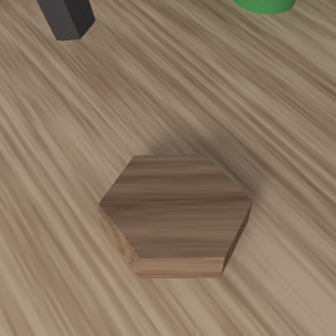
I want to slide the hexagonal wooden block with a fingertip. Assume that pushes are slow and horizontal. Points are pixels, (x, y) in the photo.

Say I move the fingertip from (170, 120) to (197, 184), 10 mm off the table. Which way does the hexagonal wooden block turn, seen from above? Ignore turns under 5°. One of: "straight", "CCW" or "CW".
CW
